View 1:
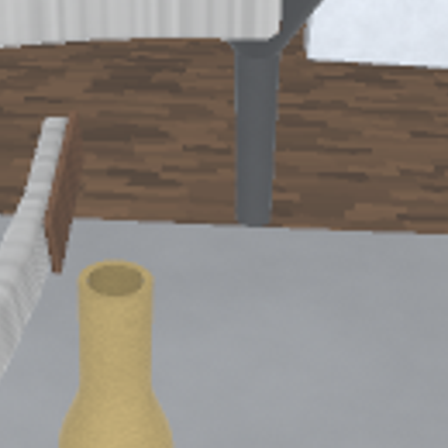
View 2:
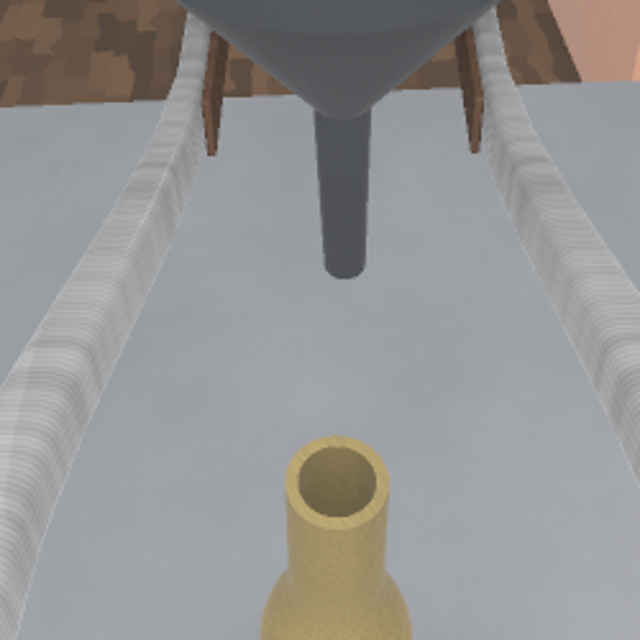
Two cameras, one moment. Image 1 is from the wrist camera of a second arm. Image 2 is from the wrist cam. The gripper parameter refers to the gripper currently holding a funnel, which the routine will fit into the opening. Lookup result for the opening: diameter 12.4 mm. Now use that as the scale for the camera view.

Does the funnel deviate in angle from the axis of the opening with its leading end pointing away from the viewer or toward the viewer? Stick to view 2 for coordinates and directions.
Away

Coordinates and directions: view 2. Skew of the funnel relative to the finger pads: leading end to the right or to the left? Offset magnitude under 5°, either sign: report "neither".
neither

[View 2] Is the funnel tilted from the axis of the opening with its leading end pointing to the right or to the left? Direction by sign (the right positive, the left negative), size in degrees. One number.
1

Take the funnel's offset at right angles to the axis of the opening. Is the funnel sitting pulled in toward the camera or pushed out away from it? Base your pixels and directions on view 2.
Pushed out away from the camera, 28 mm.

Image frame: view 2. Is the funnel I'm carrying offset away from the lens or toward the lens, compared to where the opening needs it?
It's offset away from the lens.
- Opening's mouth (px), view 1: (115, 280)
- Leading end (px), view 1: (253, 219)
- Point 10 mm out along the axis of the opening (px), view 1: (115, 240)
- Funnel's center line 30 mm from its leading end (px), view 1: (256, 81)
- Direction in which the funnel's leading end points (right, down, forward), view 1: [-0.02, 0.90, 0.44]
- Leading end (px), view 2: (344, 263)
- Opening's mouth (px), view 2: (337, 480)
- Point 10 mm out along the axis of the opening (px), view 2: (337, 442)
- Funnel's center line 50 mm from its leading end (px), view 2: (341, 25)
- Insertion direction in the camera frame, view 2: [0.01, 0.81, 0.58]
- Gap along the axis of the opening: 19 mm
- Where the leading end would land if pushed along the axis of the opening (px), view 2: (343, 336)
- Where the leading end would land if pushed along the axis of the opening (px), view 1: (247, 295)

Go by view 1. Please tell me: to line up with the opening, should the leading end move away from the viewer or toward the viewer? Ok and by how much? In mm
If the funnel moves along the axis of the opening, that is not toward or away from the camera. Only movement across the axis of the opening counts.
Away, 3 mm

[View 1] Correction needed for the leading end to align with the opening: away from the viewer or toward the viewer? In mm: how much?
Away, 3 mm

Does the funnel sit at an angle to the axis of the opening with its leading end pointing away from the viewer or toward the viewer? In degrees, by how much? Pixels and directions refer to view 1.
Toward, 1°

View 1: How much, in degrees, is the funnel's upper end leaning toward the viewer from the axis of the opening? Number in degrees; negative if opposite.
-1
